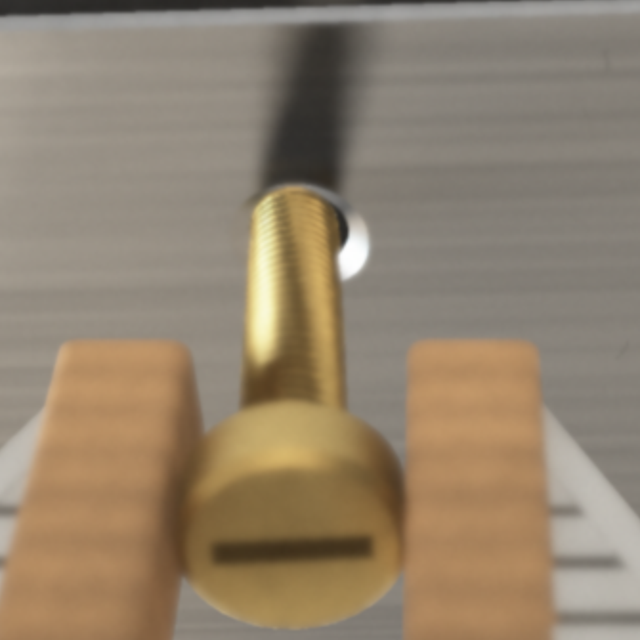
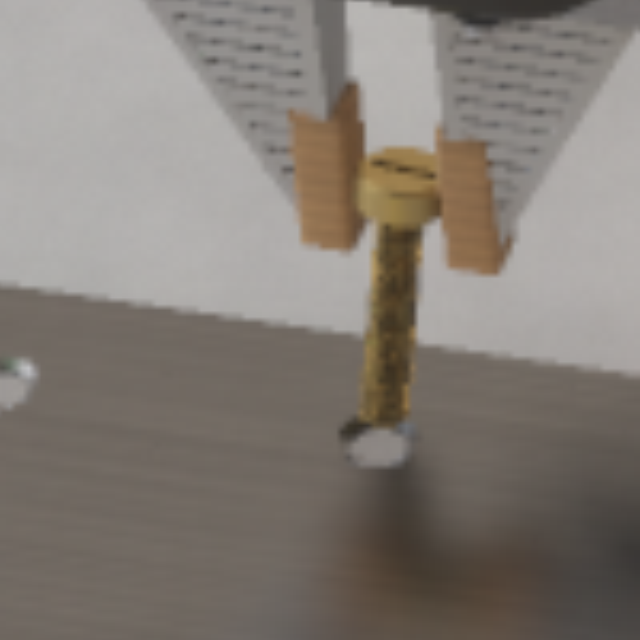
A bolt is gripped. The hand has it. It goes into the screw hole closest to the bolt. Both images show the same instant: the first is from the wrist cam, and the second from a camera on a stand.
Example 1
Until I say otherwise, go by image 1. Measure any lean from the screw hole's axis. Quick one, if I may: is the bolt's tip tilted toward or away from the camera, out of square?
Away

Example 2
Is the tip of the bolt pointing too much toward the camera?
No

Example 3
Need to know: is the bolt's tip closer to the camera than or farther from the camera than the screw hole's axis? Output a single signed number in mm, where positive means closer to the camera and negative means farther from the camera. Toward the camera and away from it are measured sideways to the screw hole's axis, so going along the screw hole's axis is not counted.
2.6

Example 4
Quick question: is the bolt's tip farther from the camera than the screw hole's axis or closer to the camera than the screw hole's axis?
Closer

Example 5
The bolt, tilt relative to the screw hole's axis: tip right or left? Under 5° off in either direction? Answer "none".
none

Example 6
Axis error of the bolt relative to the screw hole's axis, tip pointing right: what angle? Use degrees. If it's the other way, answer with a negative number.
-3

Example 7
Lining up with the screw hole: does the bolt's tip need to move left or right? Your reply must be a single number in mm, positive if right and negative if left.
0.4
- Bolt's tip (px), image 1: (294, 224)
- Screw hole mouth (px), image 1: (299, 239)
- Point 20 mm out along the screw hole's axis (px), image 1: (277, 453)
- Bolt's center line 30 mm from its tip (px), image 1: (293, 501)
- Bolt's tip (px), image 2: (383, 414)
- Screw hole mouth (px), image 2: (377, 439)
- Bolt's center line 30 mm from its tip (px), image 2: (401, 197)
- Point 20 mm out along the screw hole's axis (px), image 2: (365, 312)
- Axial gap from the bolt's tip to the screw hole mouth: 1.6 mm
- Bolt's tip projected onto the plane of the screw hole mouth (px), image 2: (384, 424)
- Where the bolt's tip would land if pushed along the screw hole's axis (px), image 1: (296, 209)

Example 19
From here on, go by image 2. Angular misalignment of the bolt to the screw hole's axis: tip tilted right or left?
Left

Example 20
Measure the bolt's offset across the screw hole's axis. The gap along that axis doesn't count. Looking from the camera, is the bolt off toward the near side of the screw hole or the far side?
Far side

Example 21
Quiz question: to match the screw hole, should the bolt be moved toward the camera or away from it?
Toward it
